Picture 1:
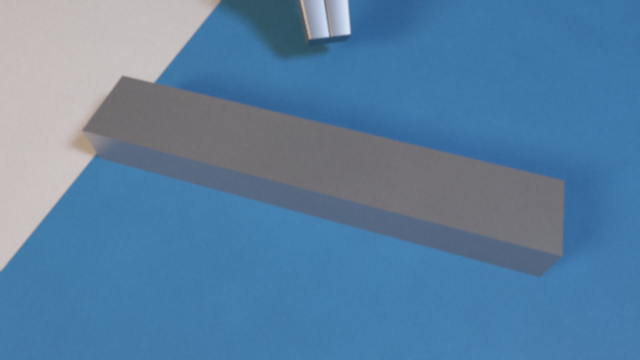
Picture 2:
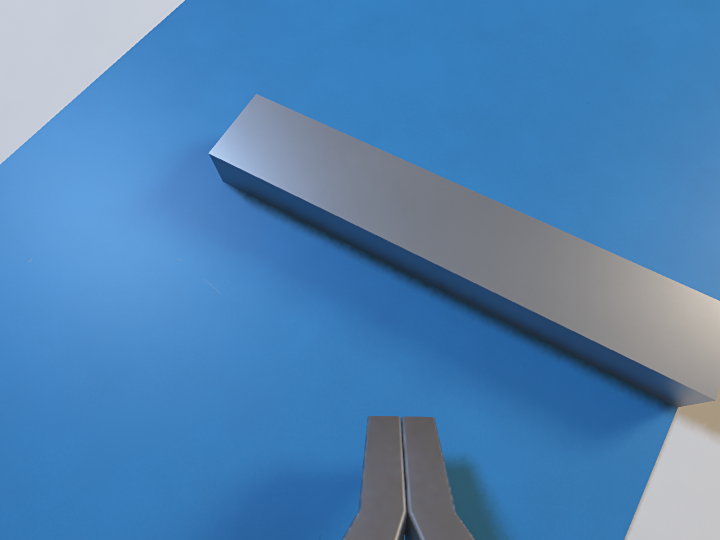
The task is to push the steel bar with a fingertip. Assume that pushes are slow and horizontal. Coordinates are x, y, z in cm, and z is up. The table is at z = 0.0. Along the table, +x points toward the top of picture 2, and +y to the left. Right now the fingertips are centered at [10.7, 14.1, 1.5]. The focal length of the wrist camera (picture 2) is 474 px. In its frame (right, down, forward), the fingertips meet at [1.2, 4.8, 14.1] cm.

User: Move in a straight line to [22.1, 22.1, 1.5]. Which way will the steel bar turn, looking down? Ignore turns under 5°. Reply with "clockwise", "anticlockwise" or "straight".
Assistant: straight

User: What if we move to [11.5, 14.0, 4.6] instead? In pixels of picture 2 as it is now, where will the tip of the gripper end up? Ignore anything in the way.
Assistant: [408, 389]

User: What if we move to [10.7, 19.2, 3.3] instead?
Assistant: [207, 427]

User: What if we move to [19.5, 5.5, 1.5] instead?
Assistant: [627, 178]
